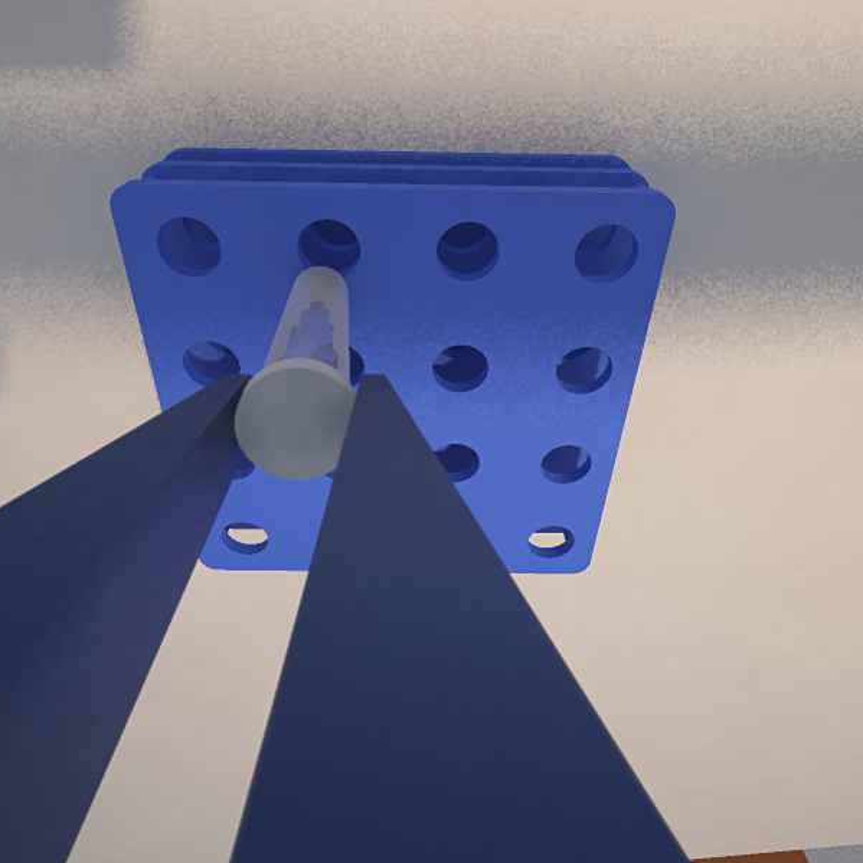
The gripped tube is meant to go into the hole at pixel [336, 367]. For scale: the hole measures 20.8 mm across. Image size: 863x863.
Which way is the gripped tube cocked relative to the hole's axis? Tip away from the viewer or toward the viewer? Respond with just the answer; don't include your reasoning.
Away
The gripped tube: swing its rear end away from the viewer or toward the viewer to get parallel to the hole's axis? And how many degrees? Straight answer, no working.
13° away
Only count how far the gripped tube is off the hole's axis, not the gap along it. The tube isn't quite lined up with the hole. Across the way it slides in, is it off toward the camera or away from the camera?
toward
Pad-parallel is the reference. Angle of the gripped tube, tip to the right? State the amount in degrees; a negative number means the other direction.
-6
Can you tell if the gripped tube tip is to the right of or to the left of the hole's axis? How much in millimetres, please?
11.8 mm left
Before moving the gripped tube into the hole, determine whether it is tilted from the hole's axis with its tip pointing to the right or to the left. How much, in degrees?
3° left
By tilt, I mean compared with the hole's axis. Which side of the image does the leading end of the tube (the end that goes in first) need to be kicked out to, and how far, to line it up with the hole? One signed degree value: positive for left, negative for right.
-3°
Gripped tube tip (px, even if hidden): (320, 292)
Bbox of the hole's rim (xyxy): [308, 343, 364, 390]
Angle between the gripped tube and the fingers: 7°
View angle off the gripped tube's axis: 14°
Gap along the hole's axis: 3.4 mm
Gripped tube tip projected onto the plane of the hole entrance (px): (321, 288)
